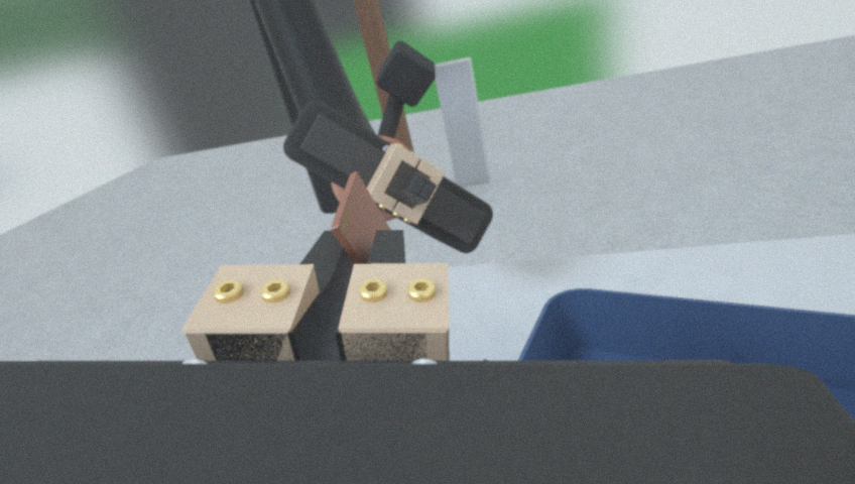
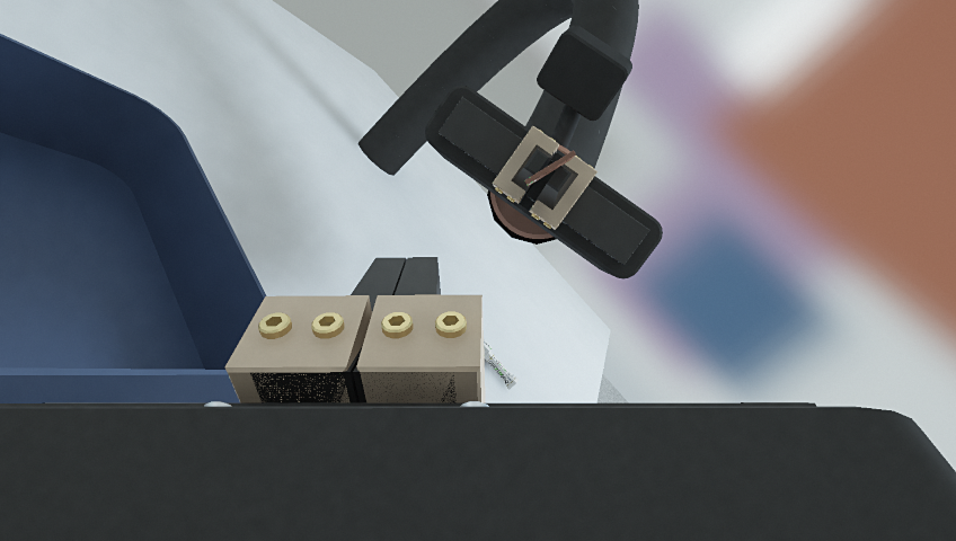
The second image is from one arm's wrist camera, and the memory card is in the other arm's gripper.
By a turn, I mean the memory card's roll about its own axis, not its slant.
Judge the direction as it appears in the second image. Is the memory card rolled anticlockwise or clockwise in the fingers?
Clockwise

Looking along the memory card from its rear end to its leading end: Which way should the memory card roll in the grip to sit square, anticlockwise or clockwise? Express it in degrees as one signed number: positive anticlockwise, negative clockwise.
-24

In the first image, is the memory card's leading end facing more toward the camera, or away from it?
Away
